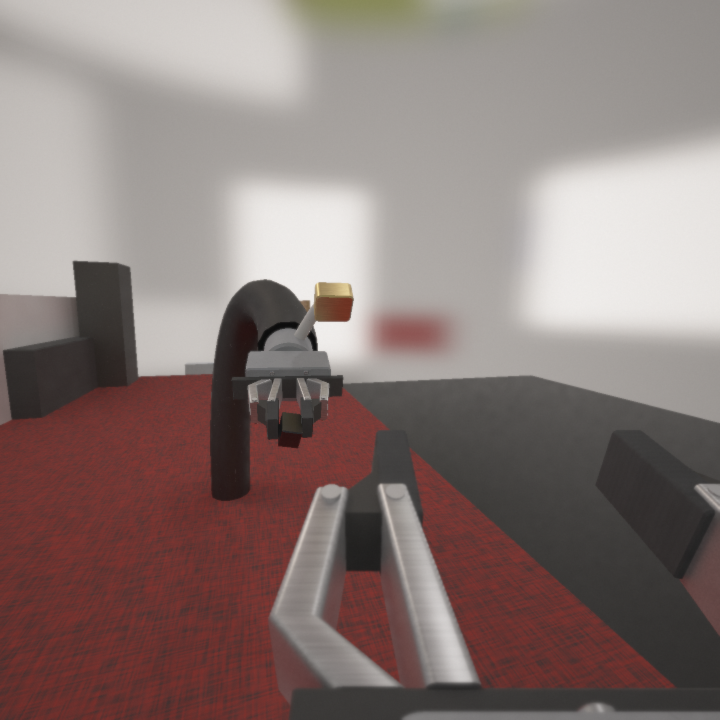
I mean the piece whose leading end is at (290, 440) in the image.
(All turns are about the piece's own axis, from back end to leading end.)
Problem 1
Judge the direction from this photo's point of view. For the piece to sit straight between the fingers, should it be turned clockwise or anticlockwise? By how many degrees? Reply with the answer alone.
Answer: 13° anticlockwise
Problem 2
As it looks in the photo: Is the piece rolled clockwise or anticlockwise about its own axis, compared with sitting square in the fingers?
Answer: Clockwise
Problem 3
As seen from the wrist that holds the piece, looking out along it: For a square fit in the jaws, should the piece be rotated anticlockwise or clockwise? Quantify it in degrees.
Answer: 13° clockwise
